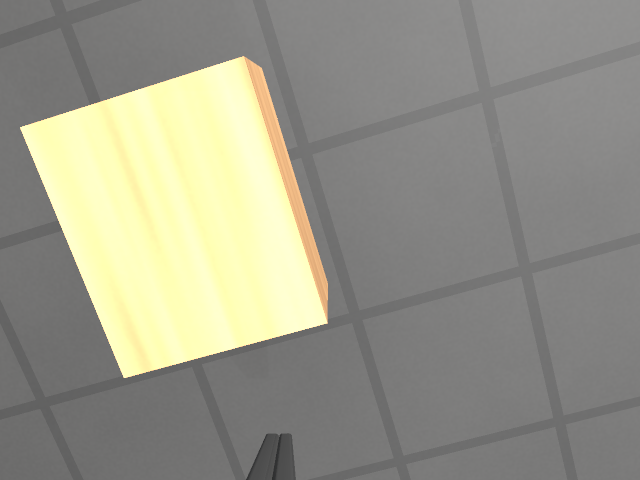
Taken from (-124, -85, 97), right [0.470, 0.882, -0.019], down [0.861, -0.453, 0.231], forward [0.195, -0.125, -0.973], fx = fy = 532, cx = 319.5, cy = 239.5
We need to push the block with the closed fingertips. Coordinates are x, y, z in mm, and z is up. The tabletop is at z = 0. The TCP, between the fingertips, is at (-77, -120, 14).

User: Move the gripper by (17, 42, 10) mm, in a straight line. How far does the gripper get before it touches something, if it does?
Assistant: All the way

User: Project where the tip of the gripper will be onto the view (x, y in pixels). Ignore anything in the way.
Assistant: (560, 466)
